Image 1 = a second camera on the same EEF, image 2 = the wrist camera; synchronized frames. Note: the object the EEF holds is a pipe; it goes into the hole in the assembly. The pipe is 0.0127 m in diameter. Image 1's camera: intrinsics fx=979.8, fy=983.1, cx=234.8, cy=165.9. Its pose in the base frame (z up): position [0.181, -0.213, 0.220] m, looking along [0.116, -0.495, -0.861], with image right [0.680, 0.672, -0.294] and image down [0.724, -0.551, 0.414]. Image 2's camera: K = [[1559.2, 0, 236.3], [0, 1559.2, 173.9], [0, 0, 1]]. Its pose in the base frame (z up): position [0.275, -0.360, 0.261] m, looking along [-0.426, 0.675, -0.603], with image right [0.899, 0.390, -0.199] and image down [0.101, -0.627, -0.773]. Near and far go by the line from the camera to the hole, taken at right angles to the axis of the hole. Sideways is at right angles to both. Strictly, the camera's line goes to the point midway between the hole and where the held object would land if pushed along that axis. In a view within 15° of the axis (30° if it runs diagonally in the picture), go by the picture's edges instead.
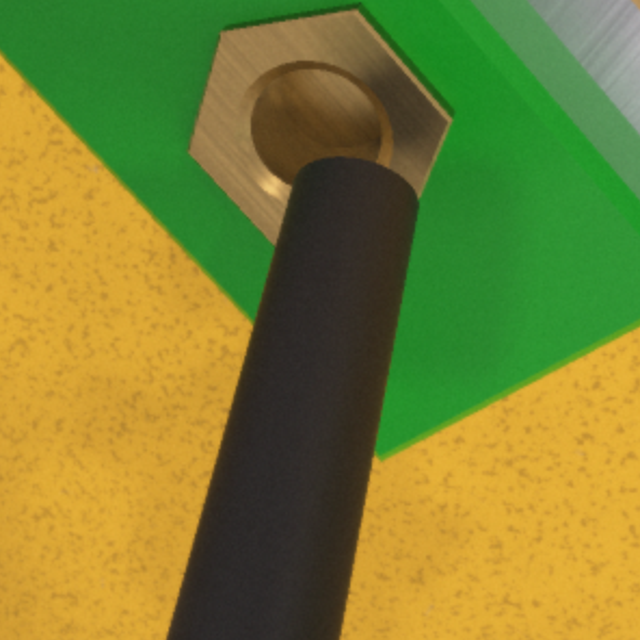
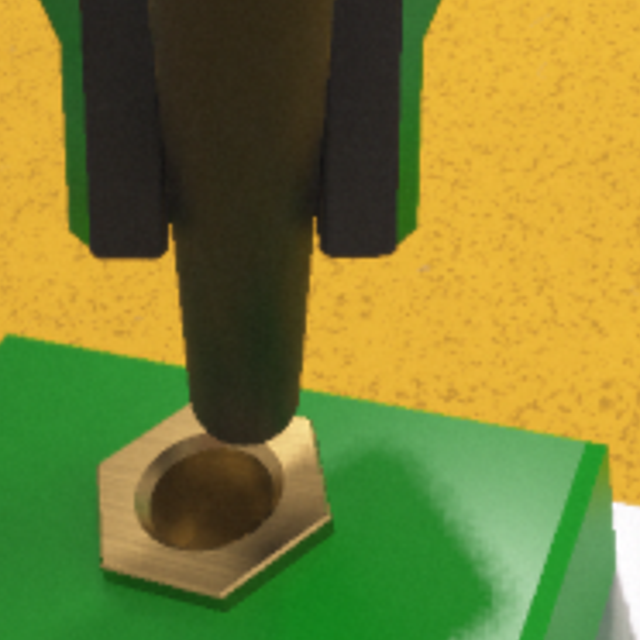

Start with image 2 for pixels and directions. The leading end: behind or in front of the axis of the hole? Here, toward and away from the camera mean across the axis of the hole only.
behind
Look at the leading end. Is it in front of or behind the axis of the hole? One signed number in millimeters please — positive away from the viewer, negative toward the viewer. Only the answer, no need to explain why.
1.0
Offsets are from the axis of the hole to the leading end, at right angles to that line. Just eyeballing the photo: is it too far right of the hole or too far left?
It's too far right.
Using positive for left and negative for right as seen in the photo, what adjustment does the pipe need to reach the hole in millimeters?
+7.2 mm
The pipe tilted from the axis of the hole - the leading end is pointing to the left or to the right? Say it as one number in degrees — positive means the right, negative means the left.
-4.2
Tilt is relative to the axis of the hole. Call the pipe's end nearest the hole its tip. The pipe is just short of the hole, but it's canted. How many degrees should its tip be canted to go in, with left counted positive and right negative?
-4.2°
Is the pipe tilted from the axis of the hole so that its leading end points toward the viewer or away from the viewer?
away
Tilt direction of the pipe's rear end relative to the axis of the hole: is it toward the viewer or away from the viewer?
toward
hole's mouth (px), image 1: (311, 138)
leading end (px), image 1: (355, 196)
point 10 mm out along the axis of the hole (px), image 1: (290, 175)
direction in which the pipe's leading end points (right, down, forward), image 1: [0.25, -0.78, 0.57]
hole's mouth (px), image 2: (208, 489)
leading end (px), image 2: (244, 392)
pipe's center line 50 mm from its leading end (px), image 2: (243, 201)
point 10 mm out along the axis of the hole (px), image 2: (190, 432)
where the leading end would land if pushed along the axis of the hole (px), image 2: (265, 464)
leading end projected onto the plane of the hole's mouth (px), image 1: (376, 146)
